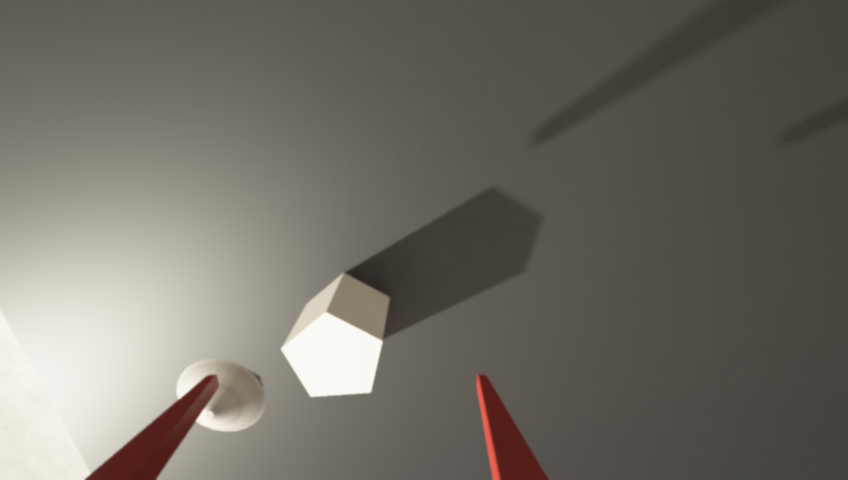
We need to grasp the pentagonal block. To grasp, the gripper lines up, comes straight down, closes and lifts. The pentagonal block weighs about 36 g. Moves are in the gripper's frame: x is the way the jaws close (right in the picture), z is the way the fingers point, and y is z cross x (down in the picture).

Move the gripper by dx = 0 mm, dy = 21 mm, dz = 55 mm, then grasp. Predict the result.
It's held firmly, and lifts cleanly.

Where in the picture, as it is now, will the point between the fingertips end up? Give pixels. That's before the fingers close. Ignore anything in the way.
[370, 343]

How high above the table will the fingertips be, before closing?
9 mm
